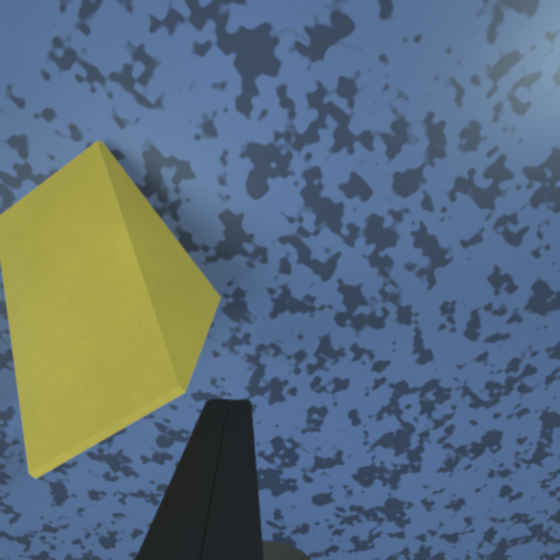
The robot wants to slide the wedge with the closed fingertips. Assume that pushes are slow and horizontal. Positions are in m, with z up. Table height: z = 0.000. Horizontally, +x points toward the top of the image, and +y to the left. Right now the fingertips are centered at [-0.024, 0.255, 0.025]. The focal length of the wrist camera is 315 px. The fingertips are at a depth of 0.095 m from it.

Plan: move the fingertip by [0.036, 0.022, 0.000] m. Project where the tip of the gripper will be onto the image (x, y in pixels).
[136, 292]

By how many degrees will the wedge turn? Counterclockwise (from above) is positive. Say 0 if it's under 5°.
23

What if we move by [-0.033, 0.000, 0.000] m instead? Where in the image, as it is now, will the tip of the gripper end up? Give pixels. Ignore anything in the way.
[234, 484]
